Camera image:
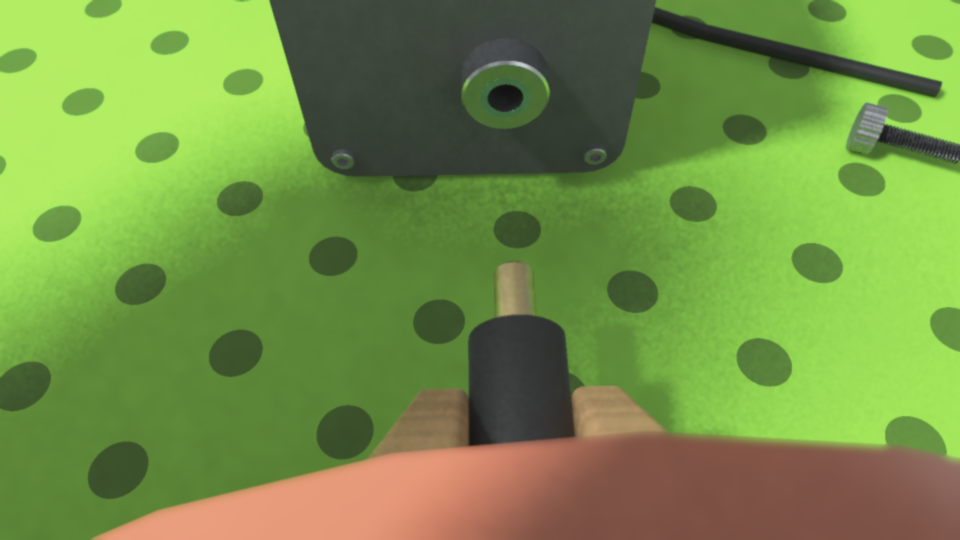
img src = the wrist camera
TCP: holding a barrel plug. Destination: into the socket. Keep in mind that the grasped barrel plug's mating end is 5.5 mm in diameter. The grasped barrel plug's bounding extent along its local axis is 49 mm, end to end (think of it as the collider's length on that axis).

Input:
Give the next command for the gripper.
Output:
It's lined up and straight, so push it straight in.
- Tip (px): x=513, y=268
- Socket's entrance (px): x=505, y=98
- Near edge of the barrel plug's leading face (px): x=513, y=260
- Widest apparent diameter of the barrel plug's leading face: 28 px
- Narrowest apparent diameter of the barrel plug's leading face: 16 px
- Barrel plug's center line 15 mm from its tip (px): x=518, y=367
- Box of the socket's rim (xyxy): [487, 84, 523, 111]
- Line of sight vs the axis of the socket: 42°
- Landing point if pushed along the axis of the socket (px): x=505, y=97
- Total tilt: 0°
